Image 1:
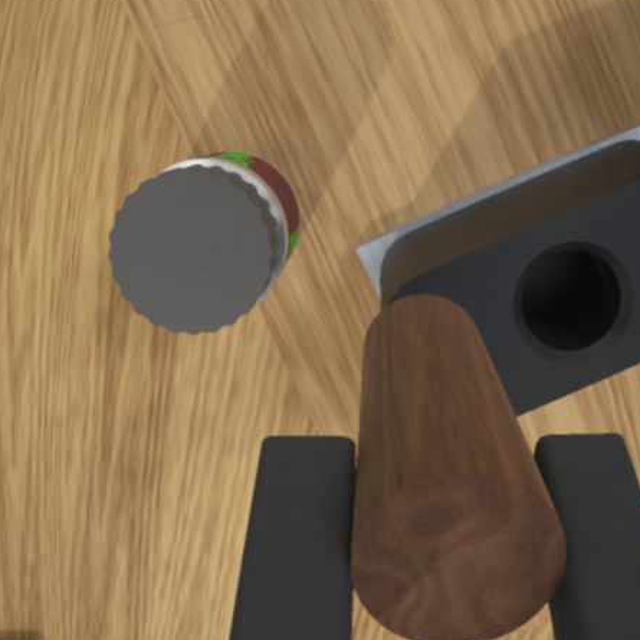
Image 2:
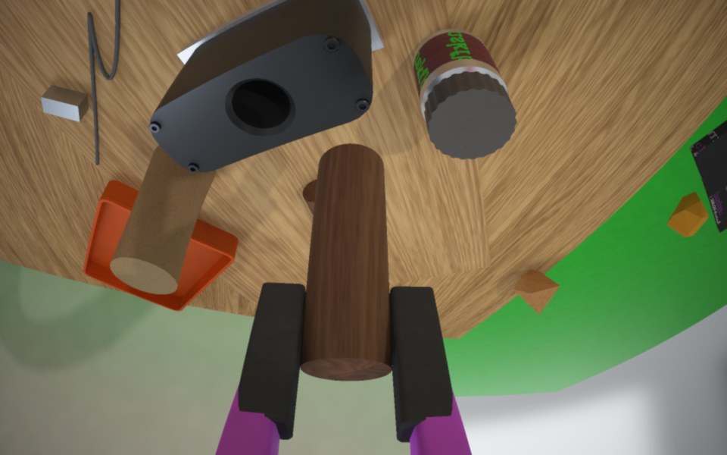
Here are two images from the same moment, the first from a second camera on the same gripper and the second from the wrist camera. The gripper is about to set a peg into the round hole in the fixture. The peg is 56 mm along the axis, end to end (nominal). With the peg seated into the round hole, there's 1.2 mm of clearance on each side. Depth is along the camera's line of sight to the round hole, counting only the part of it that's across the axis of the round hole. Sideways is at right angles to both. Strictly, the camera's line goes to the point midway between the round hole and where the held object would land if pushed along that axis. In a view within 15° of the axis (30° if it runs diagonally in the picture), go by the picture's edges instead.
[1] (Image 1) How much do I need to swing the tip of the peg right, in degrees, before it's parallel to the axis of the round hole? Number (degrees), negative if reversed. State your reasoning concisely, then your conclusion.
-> Tip at (422, 352)
50 mm back along its center line: (453, 527)
If it were straight, that would be at (453, 527)
The difference has a component of 0.0 px right
At about 10.72 px/mm, that's 0.0 / 10.72 = 0.0 mm
Its rear end leans asin(0.0 / 50) = 0° that way
Final answer: 0
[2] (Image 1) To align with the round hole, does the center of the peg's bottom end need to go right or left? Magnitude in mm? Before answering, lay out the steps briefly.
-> Tip at (422, 352), round hole at (574, 303)
Gap along the axis ≈ 28.3 mm
Pushed straight in, it lands at (413, 304)
Its miss has a component of 138.9 px left
Scale that way ≈ 5.15 px/mm
Offset = 138.9 / 5.15 = 27.0 mm
Final answer: right, 27.0 mm
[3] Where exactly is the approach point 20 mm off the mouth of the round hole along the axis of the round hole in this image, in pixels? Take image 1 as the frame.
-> (604, 334)
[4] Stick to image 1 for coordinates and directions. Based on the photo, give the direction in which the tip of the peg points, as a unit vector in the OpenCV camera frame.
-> [0.05, -0.33, 0.94]
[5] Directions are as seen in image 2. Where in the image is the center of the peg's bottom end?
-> (351, 168)
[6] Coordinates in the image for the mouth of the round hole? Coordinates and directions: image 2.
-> (259, 108)
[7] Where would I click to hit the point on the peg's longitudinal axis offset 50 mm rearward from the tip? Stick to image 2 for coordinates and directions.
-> (346, 341)
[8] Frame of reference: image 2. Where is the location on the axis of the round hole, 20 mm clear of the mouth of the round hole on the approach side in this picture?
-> (247, 147)
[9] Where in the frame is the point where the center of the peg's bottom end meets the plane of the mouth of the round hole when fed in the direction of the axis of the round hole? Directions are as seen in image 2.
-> (353, 108)
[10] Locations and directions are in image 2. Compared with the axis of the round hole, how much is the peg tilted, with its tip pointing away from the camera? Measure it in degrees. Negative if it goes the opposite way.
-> 0
